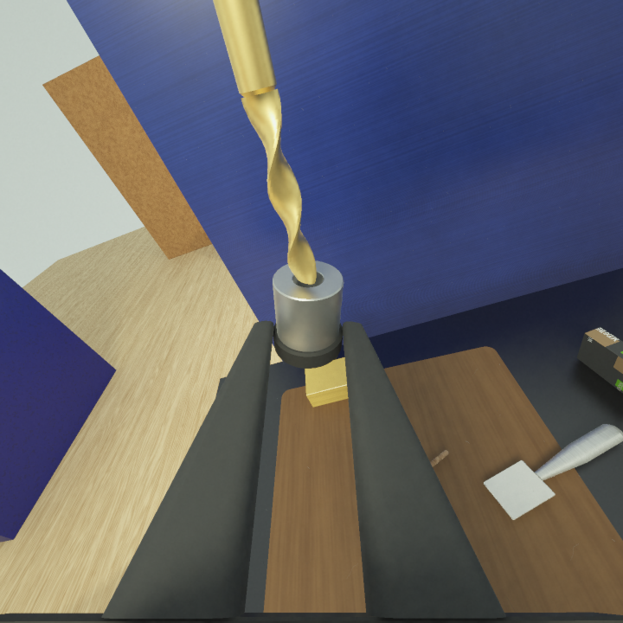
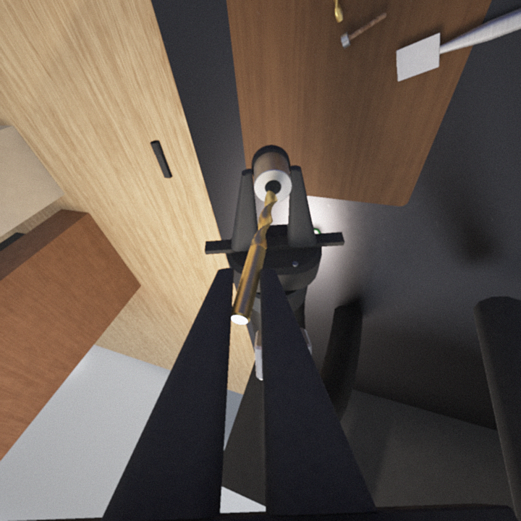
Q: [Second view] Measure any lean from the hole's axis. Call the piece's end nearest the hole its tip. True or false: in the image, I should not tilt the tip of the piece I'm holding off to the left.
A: False
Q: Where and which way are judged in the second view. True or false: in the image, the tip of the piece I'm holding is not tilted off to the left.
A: True
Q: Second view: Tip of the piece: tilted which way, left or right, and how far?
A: 12° to the right
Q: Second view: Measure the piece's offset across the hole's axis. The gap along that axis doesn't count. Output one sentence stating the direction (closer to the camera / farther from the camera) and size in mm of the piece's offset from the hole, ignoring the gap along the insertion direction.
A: The piece is 3.8 mm farther from the camera.
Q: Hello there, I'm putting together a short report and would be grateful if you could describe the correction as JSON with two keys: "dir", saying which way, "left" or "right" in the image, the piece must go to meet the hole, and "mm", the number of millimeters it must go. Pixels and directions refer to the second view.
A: {"dir": "right", "mm": 0.9}
